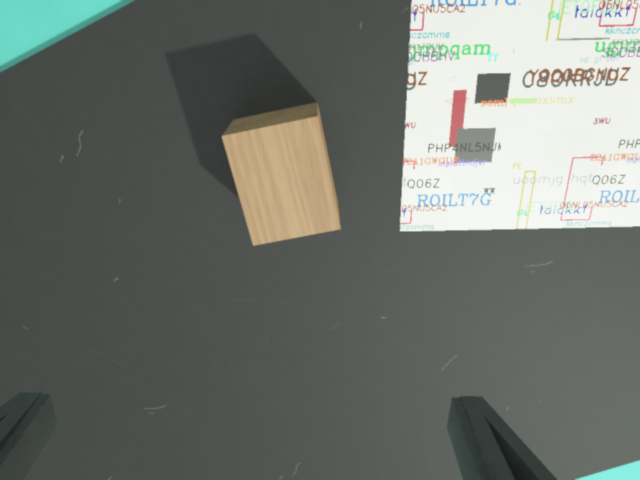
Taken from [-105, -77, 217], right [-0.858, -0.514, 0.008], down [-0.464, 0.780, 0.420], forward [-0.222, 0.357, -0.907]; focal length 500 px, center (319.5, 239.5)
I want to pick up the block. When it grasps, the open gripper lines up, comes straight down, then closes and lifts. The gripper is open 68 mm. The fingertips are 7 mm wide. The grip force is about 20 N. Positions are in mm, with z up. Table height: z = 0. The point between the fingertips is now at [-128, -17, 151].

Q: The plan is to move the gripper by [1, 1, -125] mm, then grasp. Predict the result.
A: It's held firmly, and lifts cleanly.

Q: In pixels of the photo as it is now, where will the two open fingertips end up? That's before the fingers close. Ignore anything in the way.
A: [200, 182] and [370, 184]
